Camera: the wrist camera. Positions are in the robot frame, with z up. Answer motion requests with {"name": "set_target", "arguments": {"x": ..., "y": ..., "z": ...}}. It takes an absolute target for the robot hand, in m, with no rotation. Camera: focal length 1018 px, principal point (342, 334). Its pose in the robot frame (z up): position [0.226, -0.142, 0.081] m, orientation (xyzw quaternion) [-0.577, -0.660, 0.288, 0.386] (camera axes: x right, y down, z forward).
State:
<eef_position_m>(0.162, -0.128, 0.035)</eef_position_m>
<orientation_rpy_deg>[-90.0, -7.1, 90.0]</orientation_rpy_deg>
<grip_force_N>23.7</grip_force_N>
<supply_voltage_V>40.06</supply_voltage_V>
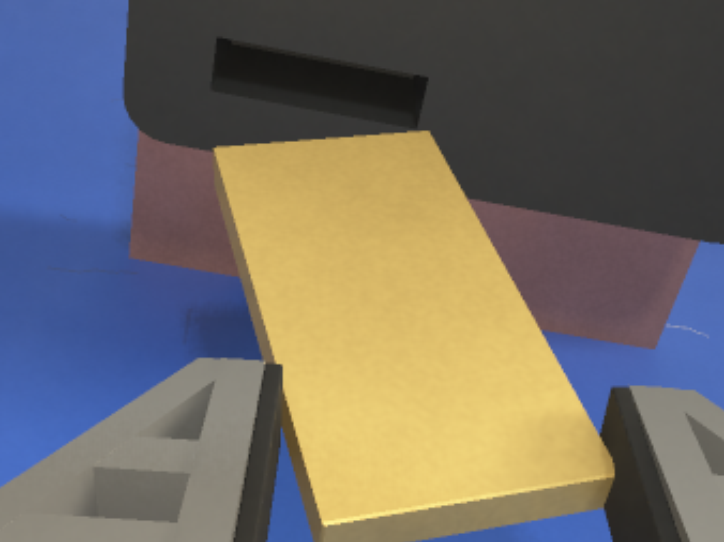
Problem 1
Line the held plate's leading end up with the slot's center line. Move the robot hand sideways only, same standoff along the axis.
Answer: {"name": "set_target", "arguments": {"x": 0.162, "y": -0.130, "z": 0.037}}
